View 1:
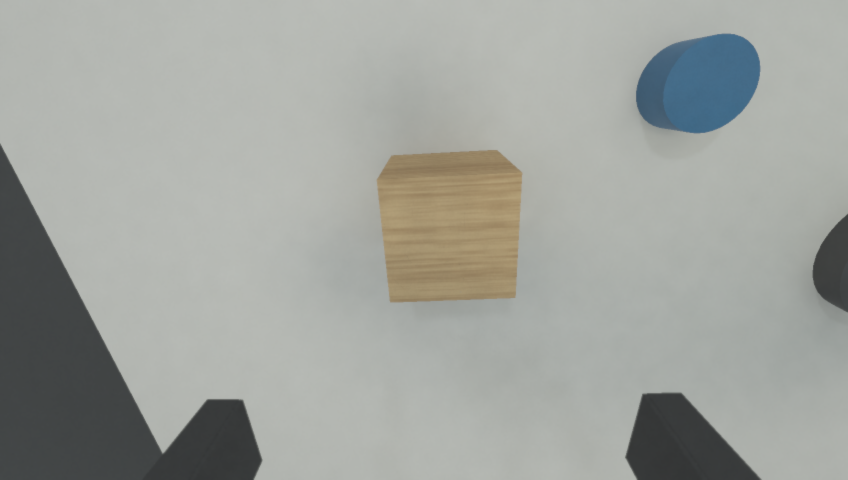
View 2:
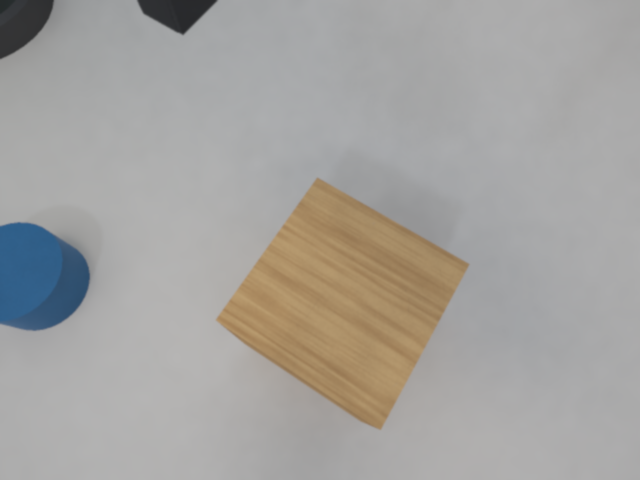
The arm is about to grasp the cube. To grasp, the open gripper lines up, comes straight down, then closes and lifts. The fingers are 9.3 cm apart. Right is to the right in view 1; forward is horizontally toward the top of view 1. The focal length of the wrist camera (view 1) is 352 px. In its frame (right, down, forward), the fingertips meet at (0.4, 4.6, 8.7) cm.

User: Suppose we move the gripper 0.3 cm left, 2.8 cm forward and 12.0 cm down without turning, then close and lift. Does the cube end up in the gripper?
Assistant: Yes

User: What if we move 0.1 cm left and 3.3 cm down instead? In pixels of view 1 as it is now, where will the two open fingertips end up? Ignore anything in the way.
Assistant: (297, 343) and (577, 337)

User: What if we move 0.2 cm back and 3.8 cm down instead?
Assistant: (305, 338) and (572, 333)

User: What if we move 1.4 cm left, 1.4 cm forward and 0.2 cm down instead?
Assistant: (187, 383) and (581, 377)

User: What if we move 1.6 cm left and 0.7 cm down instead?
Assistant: (207, 405) and (555, 400)
